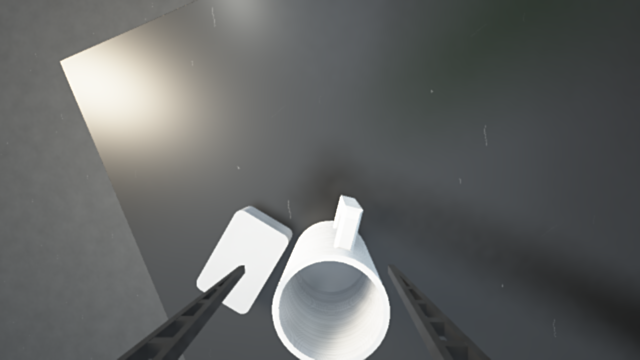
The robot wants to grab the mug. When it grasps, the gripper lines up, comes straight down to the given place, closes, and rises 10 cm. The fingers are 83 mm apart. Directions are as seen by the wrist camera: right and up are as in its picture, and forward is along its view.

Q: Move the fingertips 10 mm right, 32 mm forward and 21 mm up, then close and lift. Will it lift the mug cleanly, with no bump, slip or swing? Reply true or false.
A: true

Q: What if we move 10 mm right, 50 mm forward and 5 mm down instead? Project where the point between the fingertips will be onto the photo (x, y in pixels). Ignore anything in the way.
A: (329, 252)

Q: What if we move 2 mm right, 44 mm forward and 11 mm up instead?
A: (319, 233)
